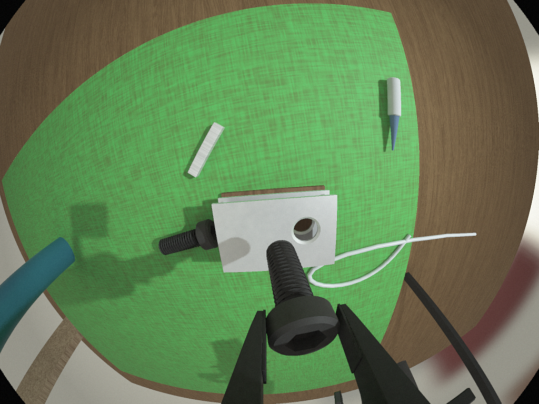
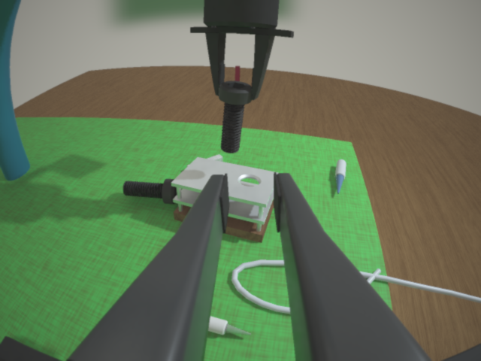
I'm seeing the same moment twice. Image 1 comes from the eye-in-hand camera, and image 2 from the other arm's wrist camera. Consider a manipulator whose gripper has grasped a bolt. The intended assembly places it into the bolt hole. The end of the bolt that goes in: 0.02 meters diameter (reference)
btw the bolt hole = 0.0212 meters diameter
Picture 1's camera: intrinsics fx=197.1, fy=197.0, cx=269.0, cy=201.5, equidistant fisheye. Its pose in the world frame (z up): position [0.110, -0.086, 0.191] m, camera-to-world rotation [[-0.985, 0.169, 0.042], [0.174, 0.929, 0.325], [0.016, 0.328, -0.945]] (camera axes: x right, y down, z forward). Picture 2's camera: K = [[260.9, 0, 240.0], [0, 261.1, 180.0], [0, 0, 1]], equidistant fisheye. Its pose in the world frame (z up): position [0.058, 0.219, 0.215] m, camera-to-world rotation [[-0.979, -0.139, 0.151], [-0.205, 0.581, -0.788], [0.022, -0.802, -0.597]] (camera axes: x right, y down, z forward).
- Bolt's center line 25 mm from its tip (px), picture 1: [287, 275]
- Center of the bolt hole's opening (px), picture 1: [306, 230]
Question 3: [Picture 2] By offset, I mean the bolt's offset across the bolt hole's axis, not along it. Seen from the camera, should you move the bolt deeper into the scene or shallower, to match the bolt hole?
Shallower
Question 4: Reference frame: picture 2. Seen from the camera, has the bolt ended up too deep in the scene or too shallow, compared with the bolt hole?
Too deep
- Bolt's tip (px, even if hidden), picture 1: [280, 251]
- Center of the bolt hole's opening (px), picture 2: [249, 180]
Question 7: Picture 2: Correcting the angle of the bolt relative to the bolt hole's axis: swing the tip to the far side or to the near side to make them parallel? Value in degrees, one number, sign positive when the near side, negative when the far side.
7.7
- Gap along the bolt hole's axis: 33.0 mm
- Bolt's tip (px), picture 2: [229, 148]
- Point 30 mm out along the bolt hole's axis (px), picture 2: [251, 155]
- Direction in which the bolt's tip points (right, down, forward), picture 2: [-0.11, 0.77, 0.63]
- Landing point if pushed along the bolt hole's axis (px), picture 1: [277, 233]
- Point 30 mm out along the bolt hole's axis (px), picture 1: [313, 246]
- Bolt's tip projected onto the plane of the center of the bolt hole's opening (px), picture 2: [228, 175]
